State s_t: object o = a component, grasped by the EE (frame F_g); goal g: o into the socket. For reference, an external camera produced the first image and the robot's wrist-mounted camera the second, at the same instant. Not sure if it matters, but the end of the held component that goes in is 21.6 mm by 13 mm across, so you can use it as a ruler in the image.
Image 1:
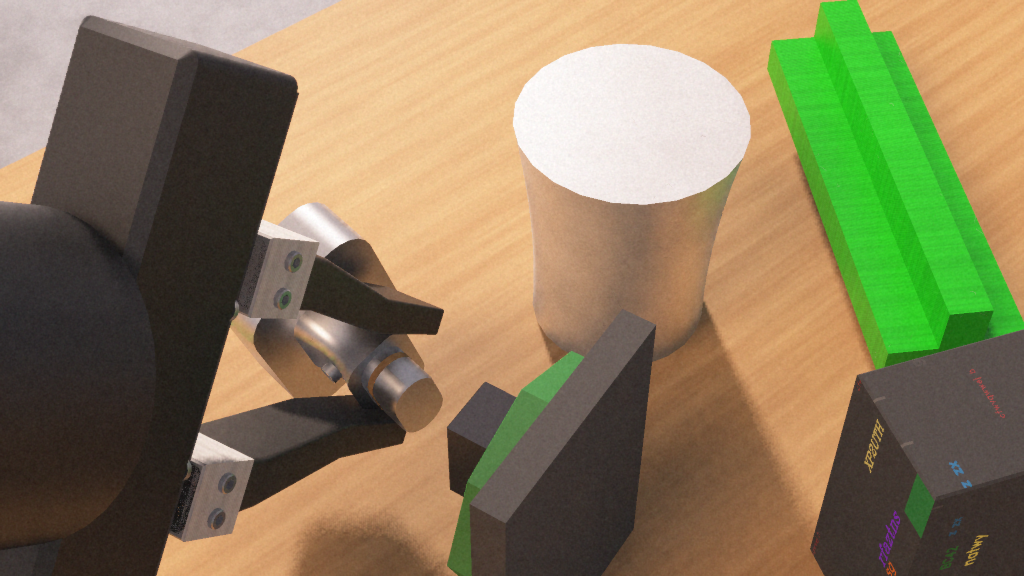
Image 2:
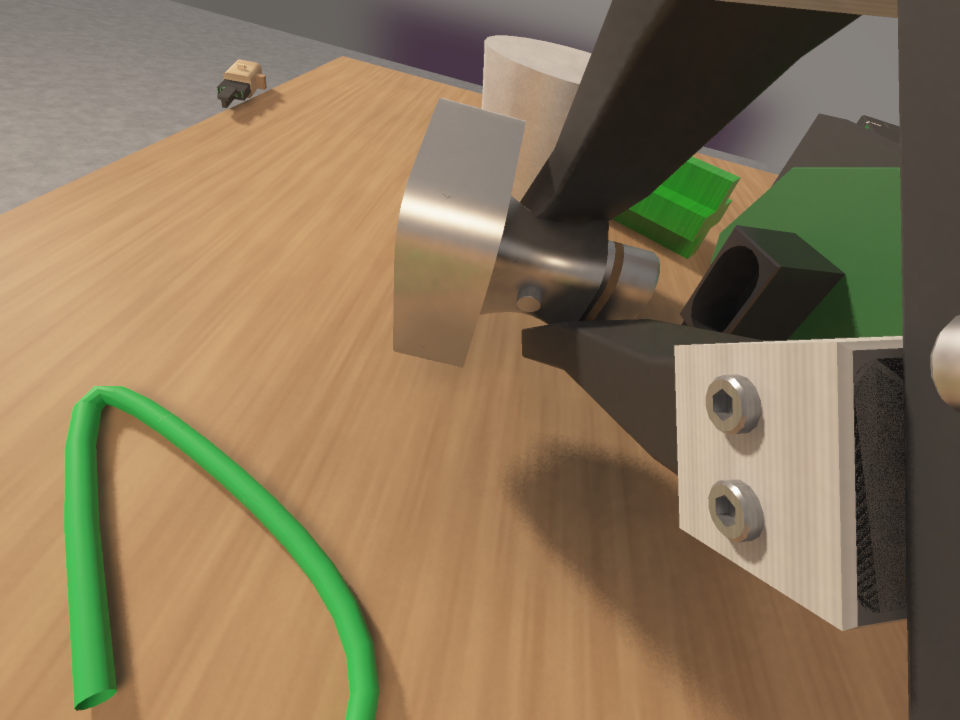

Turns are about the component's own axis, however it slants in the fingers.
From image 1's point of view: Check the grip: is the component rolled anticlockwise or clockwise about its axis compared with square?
Clockwise
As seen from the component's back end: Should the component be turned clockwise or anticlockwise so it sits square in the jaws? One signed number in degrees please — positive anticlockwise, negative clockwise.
-30.7
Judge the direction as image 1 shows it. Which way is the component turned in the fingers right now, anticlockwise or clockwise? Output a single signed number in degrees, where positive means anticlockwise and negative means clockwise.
-30.7
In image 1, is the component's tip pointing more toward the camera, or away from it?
Toward
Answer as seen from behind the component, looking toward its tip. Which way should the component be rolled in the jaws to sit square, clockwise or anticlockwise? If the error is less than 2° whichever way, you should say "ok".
Clockwise
